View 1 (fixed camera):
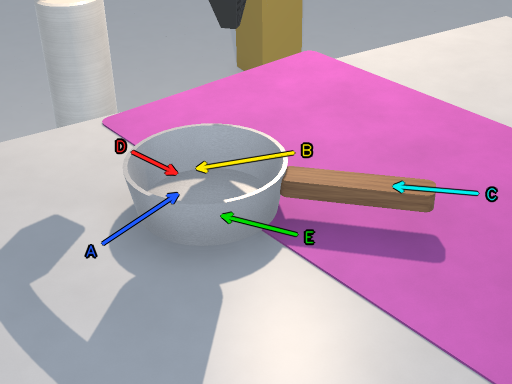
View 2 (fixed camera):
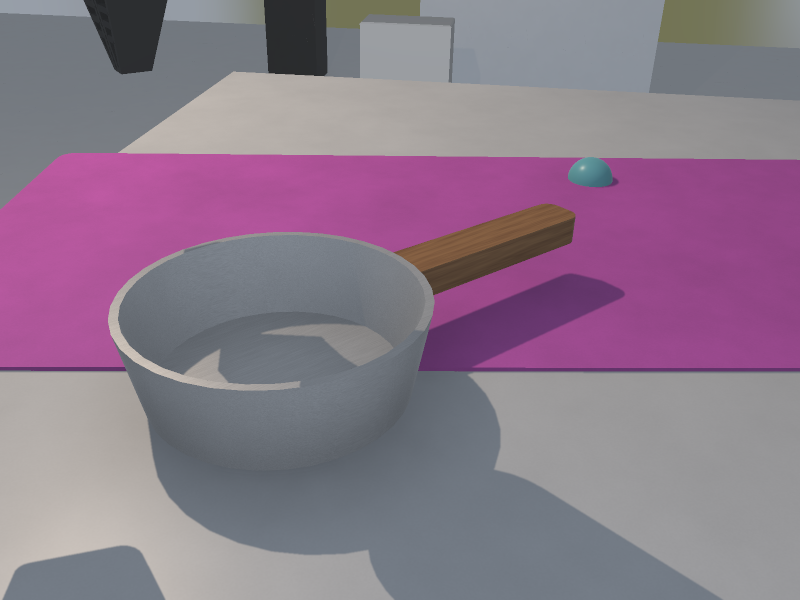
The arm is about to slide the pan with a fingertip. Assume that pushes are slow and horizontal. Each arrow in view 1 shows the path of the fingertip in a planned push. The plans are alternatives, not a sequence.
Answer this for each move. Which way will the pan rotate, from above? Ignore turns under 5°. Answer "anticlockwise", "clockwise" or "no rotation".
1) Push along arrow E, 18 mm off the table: clockwise
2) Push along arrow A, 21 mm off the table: clockwise
